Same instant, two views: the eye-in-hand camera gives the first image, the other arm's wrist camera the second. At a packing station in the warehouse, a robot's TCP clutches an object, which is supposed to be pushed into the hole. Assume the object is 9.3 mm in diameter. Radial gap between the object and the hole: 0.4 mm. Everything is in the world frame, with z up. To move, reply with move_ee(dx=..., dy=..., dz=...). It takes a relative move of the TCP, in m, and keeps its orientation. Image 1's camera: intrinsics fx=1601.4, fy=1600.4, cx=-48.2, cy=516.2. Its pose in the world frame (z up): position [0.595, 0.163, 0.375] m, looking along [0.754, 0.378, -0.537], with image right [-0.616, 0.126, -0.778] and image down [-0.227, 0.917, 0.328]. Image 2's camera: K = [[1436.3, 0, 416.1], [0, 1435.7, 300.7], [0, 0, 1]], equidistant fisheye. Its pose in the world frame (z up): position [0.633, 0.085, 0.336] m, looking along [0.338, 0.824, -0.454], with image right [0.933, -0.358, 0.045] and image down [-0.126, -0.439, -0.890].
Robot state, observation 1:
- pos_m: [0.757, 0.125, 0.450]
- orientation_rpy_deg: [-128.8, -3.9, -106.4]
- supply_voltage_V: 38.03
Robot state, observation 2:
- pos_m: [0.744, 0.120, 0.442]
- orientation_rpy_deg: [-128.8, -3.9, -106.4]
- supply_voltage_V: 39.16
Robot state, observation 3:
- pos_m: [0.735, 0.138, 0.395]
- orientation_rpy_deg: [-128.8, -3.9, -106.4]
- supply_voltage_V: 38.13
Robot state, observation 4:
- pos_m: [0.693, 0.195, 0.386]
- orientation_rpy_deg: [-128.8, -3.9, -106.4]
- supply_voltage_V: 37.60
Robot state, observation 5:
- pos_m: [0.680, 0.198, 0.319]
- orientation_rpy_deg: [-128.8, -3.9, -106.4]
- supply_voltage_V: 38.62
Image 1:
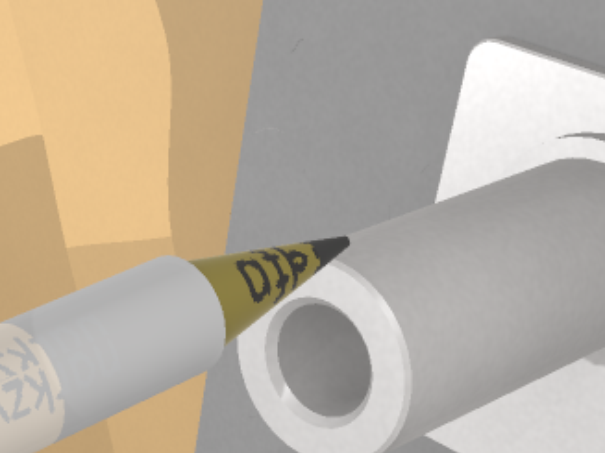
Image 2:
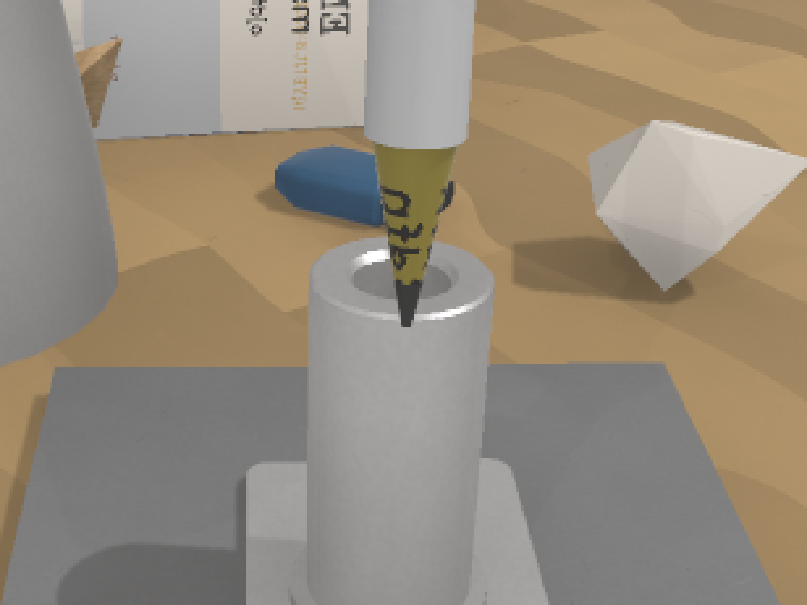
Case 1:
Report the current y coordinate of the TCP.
0.198
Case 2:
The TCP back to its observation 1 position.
move_ee(dx=0.077, dy=-0.073, dz=0.131)
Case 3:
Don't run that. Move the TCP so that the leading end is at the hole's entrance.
move_ee(dx=0.004, dy=0.011, dz=0.000)
